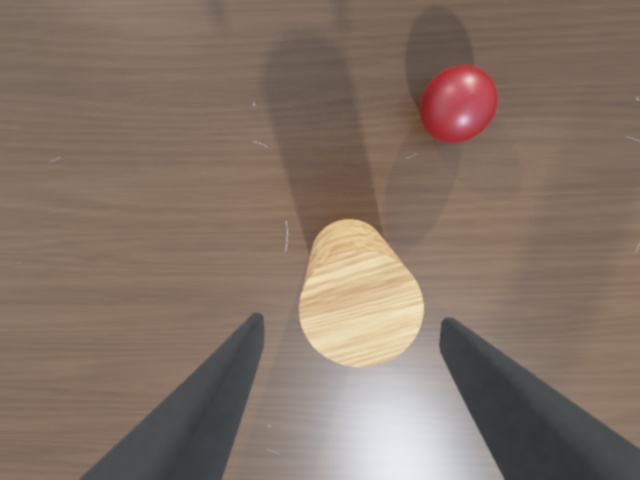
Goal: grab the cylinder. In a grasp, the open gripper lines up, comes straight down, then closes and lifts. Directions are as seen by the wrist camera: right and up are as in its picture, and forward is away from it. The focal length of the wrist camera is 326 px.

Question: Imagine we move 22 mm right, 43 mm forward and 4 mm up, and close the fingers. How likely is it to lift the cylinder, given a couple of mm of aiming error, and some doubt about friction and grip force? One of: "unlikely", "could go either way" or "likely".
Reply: unlikely

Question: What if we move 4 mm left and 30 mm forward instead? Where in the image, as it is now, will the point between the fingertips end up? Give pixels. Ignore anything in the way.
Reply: (338, 314)

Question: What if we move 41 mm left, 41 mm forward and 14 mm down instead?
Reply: (267, 337)

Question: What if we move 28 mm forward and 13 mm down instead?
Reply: (346, 341)

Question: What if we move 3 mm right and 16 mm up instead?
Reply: (360, 291)
